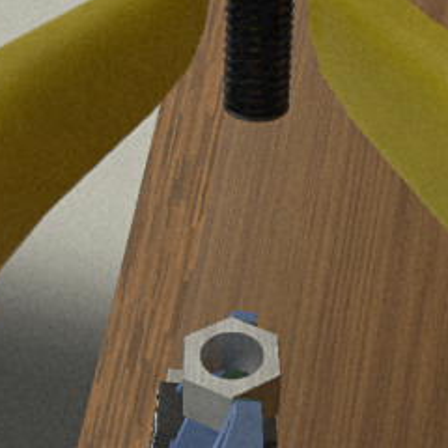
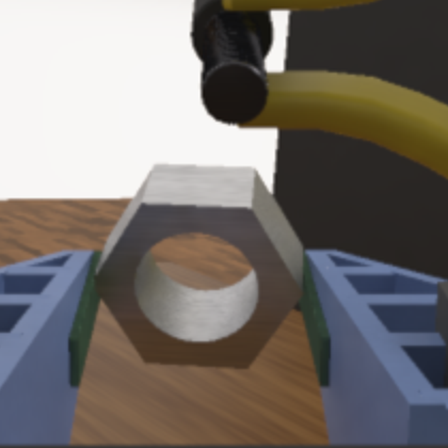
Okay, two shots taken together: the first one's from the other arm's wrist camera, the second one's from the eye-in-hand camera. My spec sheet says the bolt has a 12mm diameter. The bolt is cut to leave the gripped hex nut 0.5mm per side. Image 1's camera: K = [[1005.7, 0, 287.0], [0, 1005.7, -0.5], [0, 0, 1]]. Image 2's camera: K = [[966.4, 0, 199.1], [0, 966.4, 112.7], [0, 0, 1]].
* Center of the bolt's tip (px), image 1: (255, 108)
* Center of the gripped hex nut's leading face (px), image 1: (231, 355)
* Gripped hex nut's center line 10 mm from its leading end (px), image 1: (230, 392)
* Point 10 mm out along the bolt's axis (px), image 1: (253, 158)
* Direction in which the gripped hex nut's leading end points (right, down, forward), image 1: [0.05, -0.91, -0.42]
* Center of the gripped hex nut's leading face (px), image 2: (204, 241)
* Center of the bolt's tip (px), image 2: (234, 94)
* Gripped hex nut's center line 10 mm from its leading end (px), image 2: (196, 287)
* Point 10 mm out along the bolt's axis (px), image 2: (235, 115)
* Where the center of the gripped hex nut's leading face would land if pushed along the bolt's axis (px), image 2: (210, 79)
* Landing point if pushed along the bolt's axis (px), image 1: (240, 97)
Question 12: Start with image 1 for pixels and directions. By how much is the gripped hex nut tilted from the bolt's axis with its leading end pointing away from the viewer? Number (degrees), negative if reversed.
-4
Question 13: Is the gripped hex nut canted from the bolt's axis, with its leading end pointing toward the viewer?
Yes
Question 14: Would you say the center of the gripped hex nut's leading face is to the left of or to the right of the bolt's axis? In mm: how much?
Left, 3 mm
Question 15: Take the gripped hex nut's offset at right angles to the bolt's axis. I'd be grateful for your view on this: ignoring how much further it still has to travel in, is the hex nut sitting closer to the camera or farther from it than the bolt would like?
farther
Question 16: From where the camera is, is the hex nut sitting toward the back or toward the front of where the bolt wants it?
back
